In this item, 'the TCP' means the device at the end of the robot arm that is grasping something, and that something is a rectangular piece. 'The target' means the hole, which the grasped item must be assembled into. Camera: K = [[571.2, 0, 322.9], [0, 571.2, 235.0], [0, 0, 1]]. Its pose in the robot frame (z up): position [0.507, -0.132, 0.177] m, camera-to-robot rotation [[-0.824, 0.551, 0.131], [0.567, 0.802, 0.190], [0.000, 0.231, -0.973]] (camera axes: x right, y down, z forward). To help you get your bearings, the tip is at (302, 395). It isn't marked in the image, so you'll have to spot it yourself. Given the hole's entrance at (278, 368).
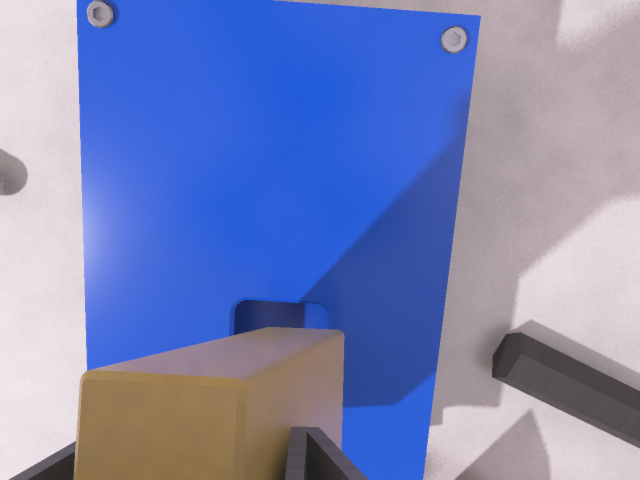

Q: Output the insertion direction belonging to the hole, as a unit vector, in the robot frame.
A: [0.00, 0.00, -1.00]
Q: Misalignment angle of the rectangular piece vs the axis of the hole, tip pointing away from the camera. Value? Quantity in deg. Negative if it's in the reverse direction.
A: 17
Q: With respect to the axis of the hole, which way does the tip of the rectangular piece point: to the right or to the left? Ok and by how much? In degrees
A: right, 12°
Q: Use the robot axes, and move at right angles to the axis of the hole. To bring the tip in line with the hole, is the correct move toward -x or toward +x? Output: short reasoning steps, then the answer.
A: Move to the right ≈ -6.5 mm, along [-0.75, 0.66, 0.00]
Move further from the camera ≈ 0.7 mm, along [0.66, 0.75, 0.00]
x: -6.5 × -0.75 + 0.7 × 0.66 = 5.3 mm
Final answer: +x
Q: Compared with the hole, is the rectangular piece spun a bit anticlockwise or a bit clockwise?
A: anticlockwise
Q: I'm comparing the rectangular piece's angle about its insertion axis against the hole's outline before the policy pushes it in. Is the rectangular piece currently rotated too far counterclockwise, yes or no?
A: Yes.
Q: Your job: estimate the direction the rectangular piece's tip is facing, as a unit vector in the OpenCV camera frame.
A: [0.17, 0.09, 0.98]
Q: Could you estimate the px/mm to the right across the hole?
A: 4.0
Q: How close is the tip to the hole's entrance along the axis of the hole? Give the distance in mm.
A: 13.3 mm
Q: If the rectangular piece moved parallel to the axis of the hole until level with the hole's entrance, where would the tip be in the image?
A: (304, 368)
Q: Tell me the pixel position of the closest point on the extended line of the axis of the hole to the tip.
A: (273, 395)
